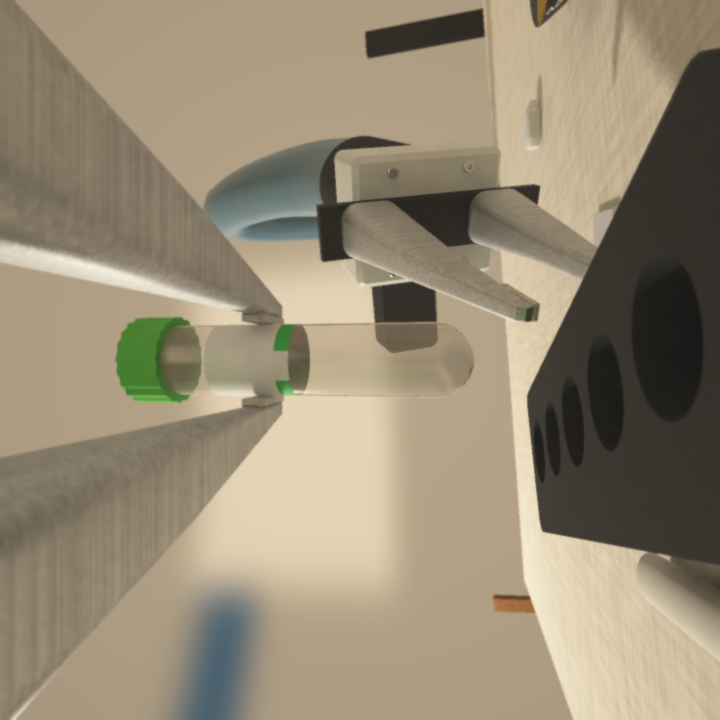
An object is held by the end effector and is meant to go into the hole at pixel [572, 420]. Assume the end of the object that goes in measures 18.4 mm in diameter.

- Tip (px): [473, 359]
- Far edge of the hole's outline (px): [562, 417]
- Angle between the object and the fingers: 90°
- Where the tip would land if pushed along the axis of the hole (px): [563, 354]

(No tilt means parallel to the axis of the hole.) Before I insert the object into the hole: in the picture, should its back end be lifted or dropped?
Dropped

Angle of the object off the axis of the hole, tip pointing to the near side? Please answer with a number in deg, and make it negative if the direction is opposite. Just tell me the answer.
-1

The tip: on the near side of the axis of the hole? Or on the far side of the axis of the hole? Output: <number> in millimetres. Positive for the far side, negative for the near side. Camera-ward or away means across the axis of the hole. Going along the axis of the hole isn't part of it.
4.0

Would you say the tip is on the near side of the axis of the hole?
No
